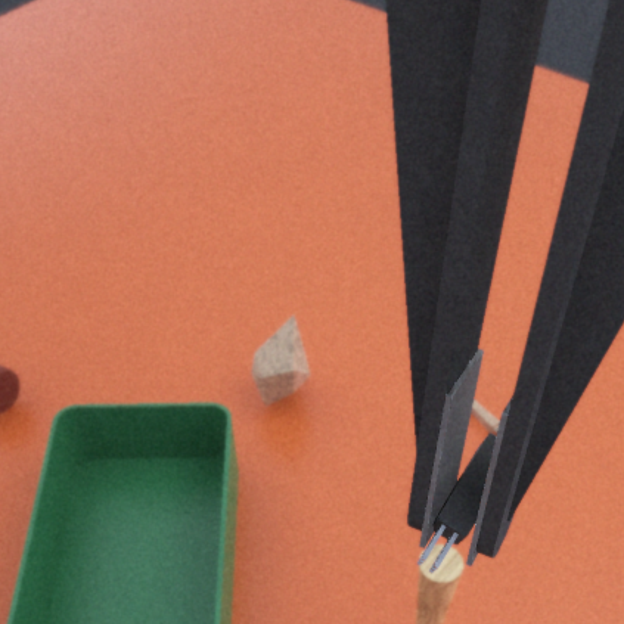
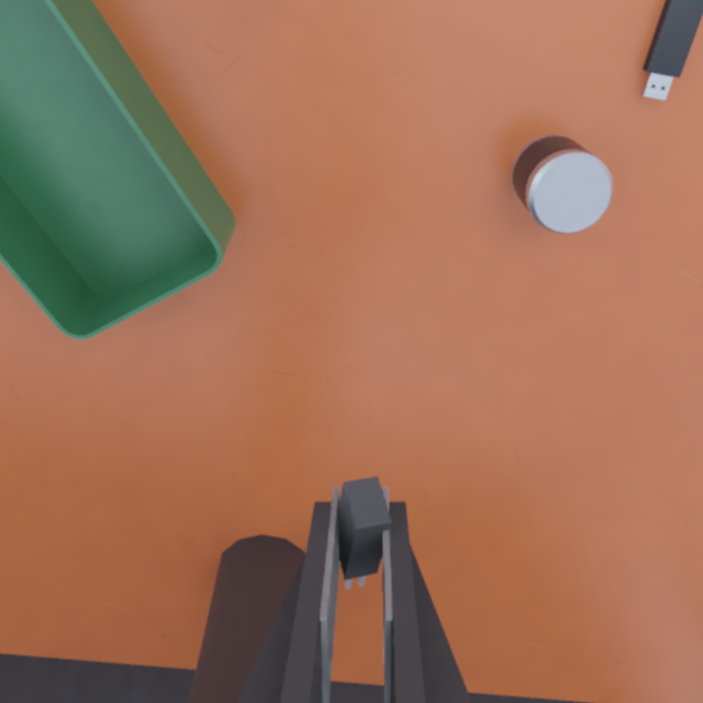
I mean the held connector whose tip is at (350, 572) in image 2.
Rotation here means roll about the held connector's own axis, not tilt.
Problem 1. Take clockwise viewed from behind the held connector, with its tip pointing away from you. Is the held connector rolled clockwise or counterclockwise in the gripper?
Counterclockwise
